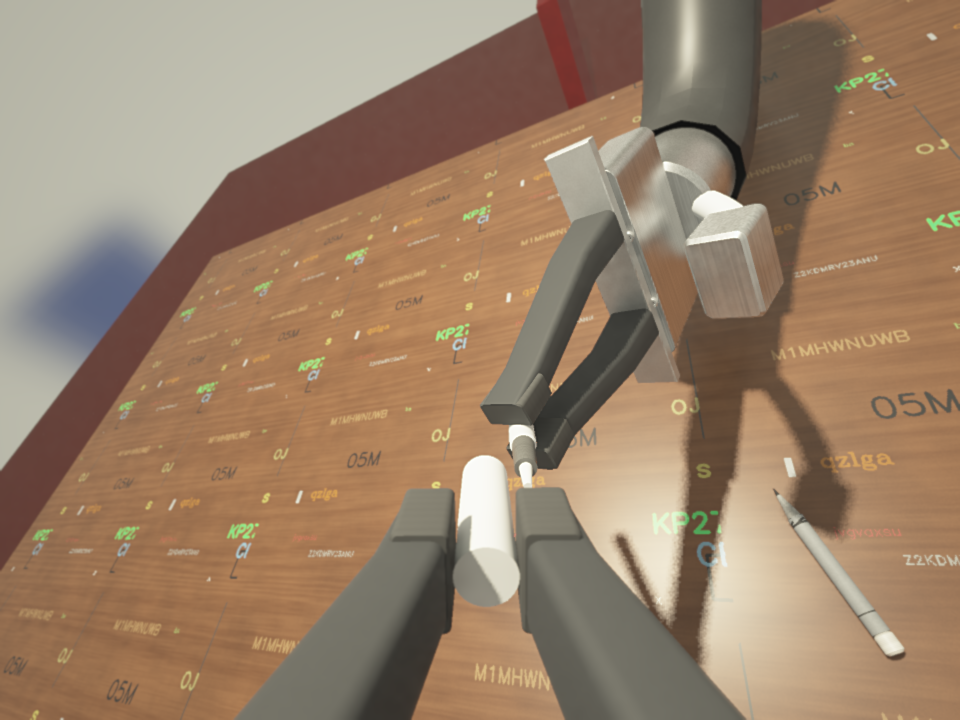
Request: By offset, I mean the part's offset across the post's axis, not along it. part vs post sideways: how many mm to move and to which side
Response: 11 mm, right

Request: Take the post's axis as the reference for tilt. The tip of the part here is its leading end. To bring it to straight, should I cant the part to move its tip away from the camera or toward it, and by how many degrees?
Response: Tip toward the camera, 6°

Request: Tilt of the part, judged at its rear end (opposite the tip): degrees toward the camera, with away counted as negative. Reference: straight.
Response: 6°

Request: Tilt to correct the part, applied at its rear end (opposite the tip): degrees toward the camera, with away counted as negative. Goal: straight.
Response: -6°

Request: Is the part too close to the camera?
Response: Yes.

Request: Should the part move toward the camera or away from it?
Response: away

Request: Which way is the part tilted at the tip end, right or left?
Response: Left
